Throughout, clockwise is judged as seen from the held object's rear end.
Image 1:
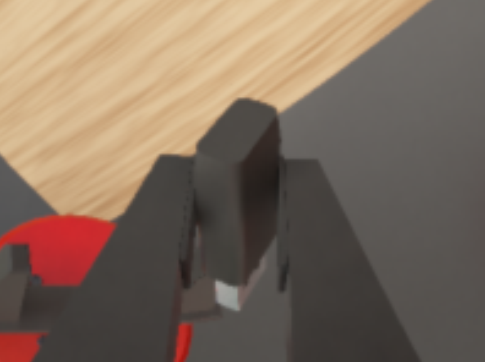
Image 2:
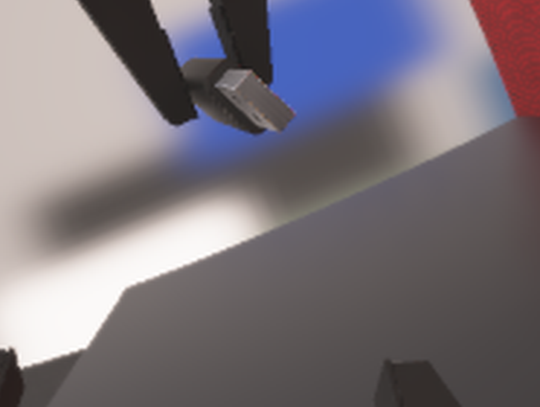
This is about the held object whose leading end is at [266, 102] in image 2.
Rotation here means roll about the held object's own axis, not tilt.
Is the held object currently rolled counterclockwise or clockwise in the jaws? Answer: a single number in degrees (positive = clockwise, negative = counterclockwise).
26
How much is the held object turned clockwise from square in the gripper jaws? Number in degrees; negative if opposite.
26
